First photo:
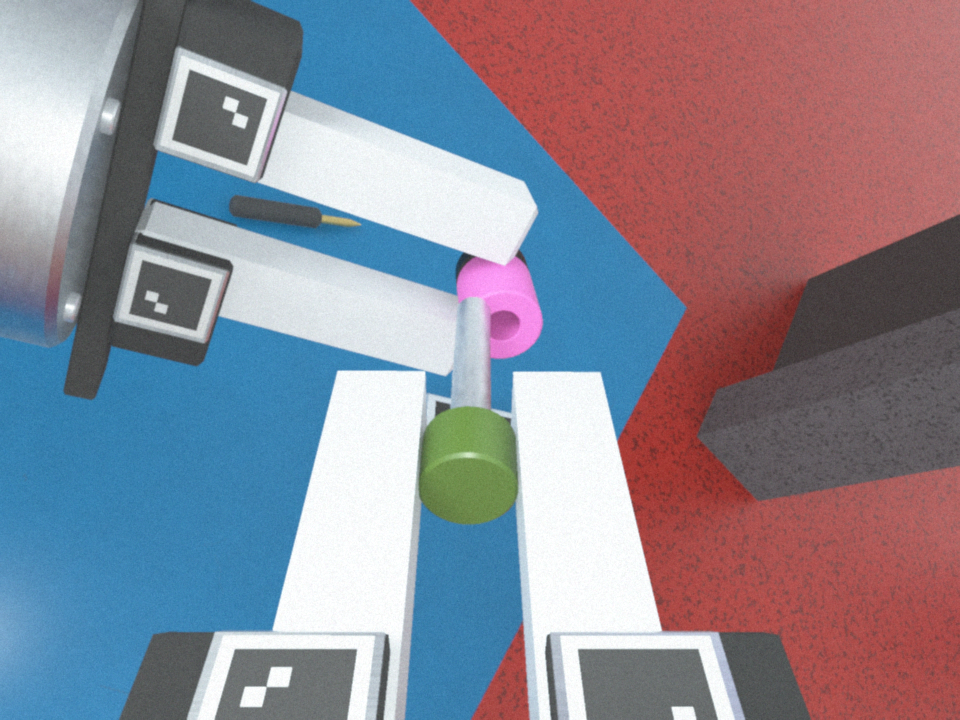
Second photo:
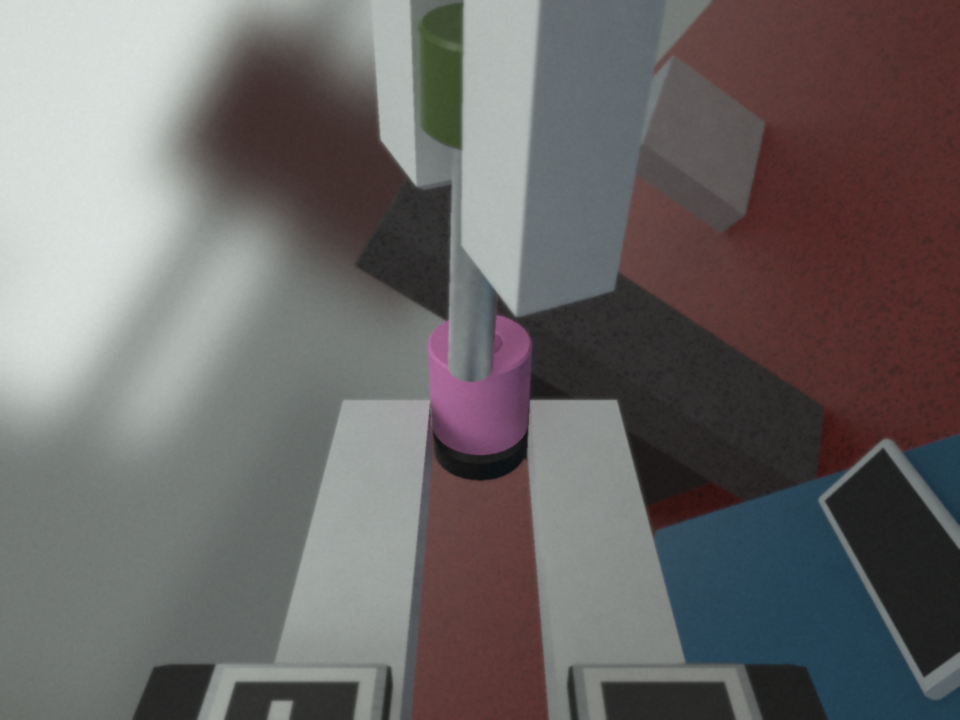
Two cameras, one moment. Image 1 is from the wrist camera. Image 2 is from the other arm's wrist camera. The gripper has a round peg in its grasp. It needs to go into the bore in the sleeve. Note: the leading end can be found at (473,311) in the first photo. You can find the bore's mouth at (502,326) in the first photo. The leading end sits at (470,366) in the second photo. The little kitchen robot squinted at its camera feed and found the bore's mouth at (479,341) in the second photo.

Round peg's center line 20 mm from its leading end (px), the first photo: (471,374)
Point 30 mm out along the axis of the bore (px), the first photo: (523,426)
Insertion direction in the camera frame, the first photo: [-0.09, -0.58, 0.81]
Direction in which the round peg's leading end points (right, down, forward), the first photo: [0.01, -0.58, 0.81]
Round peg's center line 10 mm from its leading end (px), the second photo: (473,312)
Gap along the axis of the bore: 0.7 mm
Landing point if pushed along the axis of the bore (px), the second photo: (470,369)
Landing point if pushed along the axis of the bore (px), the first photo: (473,309)

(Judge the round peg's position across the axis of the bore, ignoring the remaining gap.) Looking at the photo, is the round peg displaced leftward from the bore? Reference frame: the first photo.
Yes

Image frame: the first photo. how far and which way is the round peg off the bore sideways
4.9 mm left

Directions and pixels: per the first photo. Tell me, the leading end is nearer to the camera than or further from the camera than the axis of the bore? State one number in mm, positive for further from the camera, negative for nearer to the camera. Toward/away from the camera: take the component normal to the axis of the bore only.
-5.0

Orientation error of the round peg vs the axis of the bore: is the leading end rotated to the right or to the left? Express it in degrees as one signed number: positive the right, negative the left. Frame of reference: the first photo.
5.5

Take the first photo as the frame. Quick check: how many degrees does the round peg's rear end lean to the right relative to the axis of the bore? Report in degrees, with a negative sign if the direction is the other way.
-5.5
